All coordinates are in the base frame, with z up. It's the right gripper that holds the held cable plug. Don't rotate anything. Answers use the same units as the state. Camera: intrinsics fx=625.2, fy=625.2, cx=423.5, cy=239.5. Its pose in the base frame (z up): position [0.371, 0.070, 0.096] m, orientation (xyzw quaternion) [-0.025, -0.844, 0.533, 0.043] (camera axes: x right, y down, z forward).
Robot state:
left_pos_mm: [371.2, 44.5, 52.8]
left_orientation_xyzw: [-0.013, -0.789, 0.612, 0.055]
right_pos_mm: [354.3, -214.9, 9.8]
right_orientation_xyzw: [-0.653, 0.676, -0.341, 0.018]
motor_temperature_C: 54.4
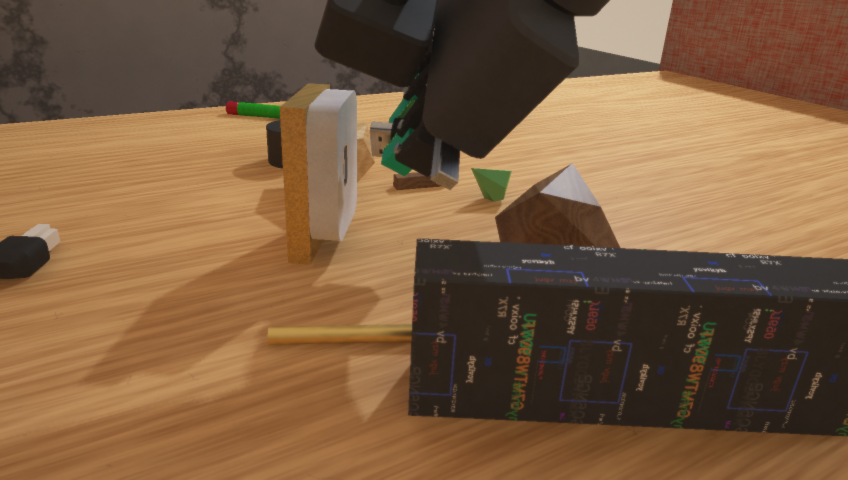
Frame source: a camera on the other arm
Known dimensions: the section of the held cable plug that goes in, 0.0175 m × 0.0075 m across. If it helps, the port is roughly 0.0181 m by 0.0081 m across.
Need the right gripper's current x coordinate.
354.3

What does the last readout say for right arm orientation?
[-0.653, 0.676, -0.341, 0.018]
